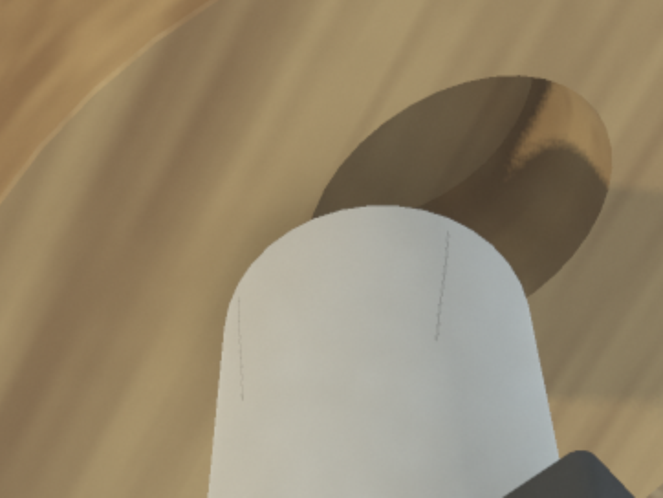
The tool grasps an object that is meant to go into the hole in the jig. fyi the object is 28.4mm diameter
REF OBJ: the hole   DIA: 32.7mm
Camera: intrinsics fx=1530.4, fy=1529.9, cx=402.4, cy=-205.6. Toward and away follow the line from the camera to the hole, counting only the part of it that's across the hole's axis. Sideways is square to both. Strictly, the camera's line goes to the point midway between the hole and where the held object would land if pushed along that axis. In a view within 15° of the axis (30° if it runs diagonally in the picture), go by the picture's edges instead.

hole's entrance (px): (464, 212)
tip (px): (378, 338)
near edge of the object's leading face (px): (322, 216)
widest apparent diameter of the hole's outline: 335 px
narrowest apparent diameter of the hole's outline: 224 px
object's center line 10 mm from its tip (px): (382, 414)
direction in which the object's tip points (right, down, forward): [-0.05, -0.31, 0.95]
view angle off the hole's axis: 49 degrees
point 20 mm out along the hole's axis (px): (556, 366)
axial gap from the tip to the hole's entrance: 7.8 mm
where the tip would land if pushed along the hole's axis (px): (349, 279)

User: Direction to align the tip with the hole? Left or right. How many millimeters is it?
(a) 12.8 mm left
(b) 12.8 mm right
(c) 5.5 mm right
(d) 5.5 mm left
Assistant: b

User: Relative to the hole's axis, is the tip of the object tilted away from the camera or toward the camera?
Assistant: away

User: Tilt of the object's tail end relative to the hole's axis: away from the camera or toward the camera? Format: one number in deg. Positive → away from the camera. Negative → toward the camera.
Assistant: -17

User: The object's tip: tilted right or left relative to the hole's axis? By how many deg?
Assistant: 14 degrees right

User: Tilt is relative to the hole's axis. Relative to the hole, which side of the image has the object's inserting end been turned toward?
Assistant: Right
